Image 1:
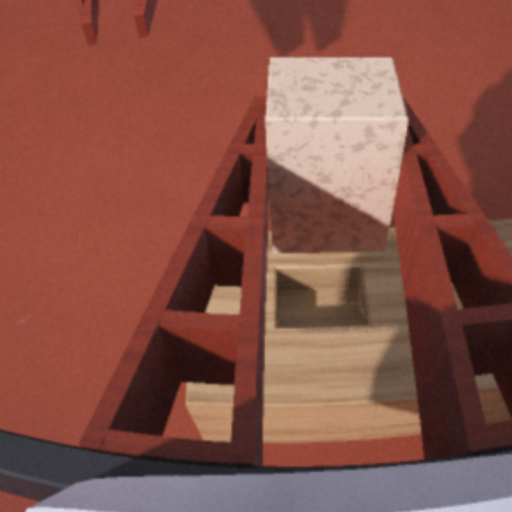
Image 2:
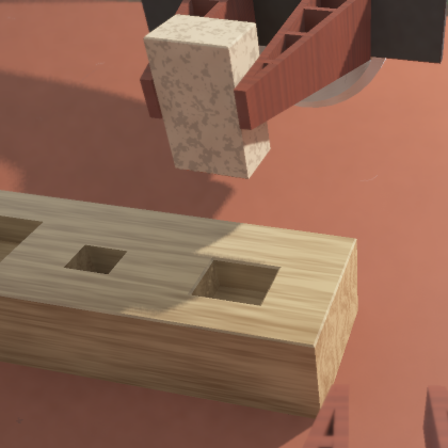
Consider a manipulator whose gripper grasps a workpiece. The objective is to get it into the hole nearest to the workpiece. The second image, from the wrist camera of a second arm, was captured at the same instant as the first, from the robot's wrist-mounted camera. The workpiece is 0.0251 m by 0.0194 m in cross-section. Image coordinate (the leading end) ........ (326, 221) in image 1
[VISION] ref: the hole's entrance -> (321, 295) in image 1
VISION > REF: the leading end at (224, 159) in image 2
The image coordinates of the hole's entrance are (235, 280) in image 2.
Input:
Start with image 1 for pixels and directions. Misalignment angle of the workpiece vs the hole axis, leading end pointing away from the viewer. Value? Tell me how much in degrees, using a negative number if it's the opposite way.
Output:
-1
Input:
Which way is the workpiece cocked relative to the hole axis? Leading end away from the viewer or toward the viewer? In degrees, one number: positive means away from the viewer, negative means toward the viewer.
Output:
-1
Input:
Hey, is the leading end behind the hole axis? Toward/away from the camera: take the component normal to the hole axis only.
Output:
No
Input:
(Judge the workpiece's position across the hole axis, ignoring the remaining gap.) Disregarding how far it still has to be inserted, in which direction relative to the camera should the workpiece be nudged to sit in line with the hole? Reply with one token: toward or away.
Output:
away
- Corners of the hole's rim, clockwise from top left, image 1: (276, 268), (361, 265), (368, 323), (277, 326)
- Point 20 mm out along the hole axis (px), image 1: (324, 260)
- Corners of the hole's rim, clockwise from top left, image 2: (213, 258), (278, 267), (259, 304), (190, 293)
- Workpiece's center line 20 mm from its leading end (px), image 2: (213, 100)
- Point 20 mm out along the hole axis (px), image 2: (226, 237)
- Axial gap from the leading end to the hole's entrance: 47 mm
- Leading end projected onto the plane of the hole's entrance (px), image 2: (245, 269)
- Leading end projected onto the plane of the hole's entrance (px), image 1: (318, 314)
